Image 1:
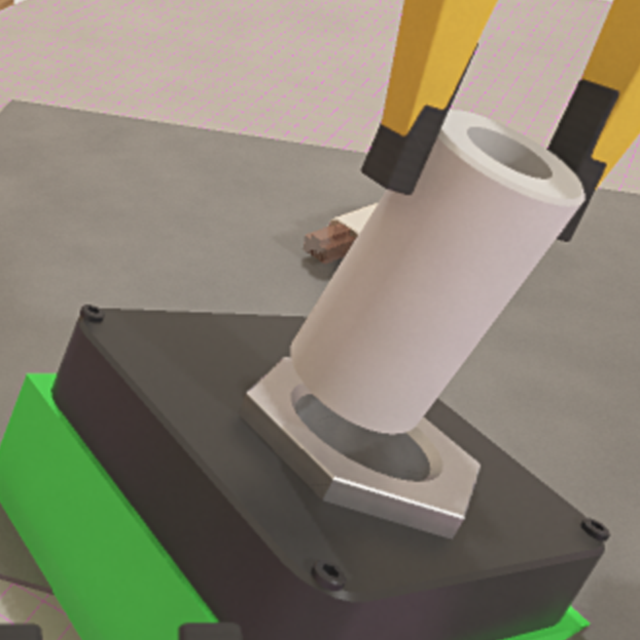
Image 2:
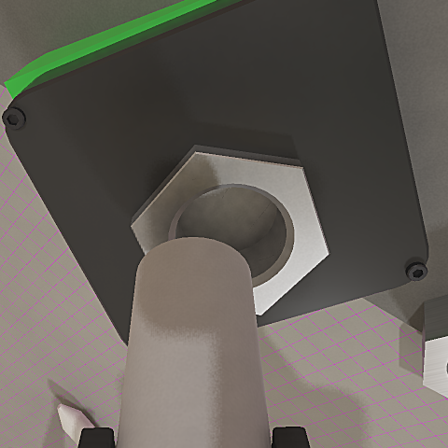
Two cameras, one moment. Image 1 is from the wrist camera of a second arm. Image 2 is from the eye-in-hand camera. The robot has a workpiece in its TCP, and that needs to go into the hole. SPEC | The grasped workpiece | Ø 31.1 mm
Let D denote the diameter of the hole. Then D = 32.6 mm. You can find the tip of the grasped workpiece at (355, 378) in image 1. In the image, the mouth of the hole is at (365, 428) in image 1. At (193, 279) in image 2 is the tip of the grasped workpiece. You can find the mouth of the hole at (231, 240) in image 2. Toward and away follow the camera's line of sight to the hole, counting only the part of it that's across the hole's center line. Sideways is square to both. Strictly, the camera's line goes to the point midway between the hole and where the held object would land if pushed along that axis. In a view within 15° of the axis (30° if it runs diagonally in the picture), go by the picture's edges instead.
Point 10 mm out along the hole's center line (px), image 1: (384, 392)
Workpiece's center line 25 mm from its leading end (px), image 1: (413, 293)
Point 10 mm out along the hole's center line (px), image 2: (233, 259)
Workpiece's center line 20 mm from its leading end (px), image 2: (193, 340)
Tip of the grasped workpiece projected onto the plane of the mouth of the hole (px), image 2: (192, 252)
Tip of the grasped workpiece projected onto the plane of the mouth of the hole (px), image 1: (330, 429)
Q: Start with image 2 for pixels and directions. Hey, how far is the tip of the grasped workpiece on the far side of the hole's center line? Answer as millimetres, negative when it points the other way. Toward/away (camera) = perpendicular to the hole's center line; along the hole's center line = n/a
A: +2.9
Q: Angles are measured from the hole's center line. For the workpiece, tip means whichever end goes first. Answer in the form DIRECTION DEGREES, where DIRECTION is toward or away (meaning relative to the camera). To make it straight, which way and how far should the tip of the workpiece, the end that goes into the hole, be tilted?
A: away 12
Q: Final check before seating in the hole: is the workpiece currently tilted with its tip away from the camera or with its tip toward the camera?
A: It is tilted with its tip 12° toward the camera.
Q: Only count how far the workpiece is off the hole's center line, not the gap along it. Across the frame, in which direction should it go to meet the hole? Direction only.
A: right
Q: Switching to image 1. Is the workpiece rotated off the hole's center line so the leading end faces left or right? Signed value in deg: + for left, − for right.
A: +6
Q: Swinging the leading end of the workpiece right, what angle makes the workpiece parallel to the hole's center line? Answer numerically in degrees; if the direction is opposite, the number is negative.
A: +6
